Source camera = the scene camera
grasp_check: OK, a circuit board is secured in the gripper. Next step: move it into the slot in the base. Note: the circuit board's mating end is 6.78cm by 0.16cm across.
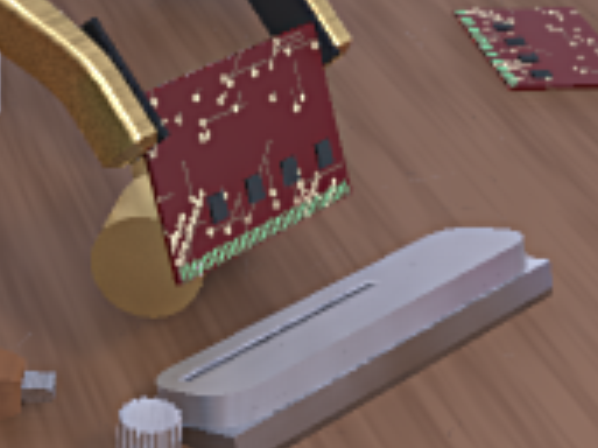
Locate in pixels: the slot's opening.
(283, 328)

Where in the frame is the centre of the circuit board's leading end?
(268, 237)

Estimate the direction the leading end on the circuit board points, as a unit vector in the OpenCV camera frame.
[0.23, 0.95, 0.20]

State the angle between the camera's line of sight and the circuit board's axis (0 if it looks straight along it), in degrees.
76 degrees

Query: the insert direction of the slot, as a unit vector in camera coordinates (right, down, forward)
[0.18, 0.96, 0.23]

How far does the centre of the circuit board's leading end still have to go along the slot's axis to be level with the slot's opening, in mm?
23.4 mm

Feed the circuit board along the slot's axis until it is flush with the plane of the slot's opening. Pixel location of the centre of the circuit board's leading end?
(284, 327)

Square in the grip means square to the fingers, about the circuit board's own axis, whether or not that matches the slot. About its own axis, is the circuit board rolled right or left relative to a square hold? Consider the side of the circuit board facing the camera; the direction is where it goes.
left

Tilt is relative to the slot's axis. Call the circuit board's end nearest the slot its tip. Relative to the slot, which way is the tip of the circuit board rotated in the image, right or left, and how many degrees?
Right, 3 degrees

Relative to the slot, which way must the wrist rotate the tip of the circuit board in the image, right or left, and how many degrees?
Left, 3 degrees

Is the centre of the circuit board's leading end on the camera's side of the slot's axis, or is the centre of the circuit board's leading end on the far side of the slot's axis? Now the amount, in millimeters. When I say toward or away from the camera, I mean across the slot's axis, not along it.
Can't tell exactly from this view: probably between 10.0 mm to the camera's side and 2.0 mm to the far side. A closer look or another angle would help.

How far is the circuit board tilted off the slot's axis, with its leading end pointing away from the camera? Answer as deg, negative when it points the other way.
-2

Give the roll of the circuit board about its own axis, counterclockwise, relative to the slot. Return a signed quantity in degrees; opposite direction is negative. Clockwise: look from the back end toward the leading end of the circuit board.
4
